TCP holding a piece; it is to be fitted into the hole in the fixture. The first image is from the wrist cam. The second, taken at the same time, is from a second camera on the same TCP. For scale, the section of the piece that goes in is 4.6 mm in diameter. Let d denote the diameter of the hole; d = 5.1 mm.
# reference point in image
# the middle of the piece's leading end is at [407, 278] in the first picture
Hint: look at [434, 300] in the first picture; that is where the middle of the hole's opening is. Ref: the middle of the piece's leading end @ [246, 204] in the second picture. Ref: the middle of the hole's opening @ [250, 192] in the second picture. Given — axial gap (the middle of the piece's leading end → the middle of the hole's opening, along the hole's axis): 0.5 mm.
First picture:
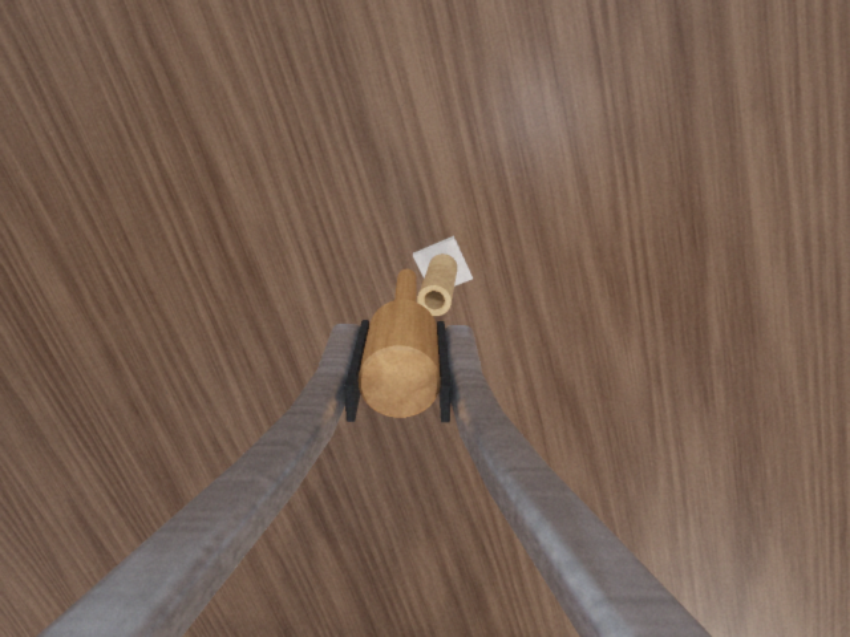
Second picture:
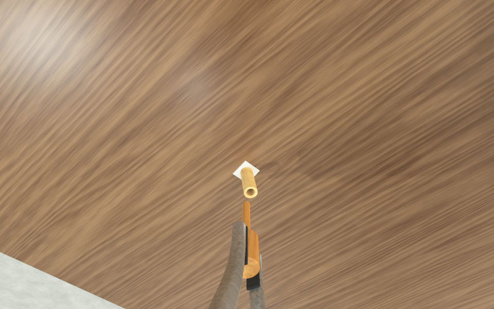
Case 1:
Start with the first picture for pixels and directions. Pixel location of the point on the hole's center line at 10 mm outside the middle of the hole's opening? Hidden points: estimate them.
[429, 319]
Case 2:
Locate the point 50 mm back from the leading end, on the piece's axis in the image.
[399, 381]
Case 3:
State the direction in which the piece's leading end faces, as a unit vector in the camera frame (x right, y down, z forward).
[-0.01, -0.39, 0.92]
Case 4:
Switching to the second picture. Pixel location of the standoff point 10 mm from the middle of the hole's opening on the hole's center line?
[253, 203]
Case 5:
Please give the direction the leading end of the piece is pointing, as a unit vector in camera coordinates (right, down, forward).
[0.00, -0.40, 0.92]
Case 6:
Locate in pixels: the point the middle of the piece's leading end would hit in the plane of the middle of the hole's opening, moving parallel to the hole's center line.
[246, 203]
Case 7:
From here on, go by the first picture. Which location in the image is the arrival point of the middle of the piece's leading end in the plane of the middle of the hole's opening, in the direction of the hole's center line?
[407, 277]
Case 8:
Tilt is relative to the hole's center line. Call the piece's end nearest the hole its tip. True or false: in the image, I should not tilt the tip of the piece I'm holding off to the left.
True
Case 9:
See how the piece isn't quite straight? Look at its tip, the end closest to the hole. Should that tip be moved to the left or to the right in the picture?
Right
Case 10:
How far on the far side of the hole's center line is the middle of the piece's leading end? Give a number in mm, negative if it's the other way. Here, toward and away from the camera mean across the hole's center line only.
-3.7
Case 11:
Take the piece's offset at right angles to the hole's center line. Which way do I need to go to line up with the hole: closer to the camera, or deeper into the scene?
Deeper into the scene.
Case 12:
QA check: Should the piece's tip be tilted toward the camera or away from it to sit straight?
The tip should be tilted 6.2° toward the camera.
